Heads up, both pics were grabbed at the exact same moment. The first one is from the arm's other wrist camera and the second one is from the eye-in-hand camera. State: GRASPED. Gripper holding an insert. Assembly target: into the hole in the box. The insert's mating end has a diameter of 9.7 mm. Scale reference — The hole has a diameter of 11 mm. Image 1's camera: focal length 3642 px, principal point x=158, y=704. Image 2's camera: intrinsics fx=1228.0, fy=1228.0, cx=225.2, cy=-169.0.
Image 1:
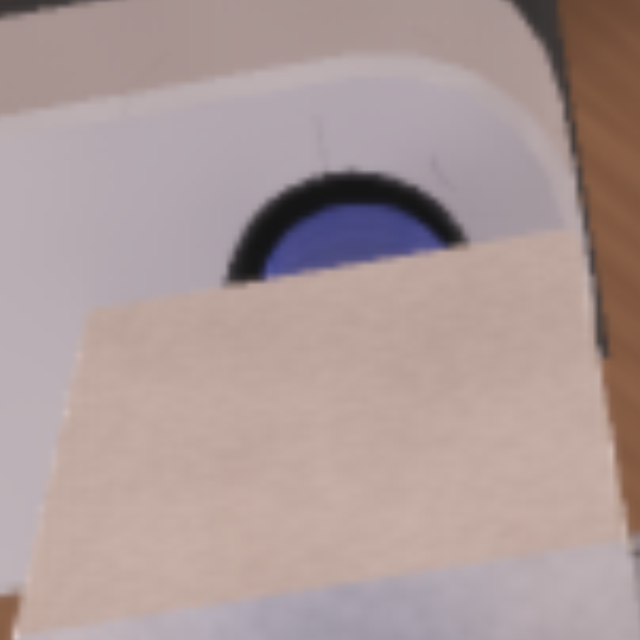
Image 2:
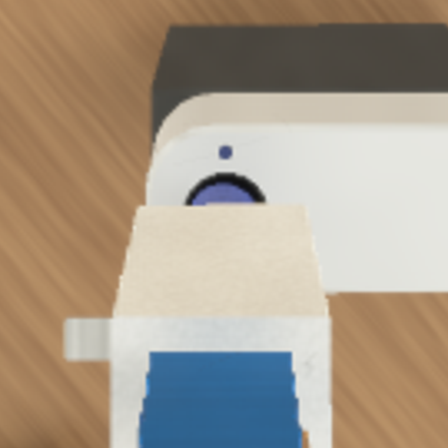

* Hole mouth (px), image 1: x=352, y=295
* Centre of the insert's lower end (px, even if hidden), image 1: x=360, y=300
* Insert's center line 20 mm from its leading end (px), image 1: x=358, y=449
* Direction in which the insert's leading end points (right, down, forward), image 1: [0.06, -0.41, 0.91]
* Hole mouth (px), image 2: x=225, y=215
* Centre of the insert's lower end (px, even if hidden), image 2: x=223, y=217
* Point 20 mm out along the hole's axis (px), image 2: x=225, y=267
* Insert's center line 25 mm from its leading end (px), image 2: x=222, y=285
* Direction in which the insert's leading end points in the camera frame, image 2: [0.00, -0.01, 1.00]
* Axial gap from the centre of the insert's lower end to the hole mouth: 1 mm
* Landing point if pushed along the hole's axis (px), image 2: x=223, y=215
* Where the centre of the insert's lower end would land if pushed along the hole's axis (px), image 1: x=360, y=294
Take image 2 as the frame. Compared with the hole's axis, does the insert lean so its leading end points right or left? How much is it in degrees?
0 deg
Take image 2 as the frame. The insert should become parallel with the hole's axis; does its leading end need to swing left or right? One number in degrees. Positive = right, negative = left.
0
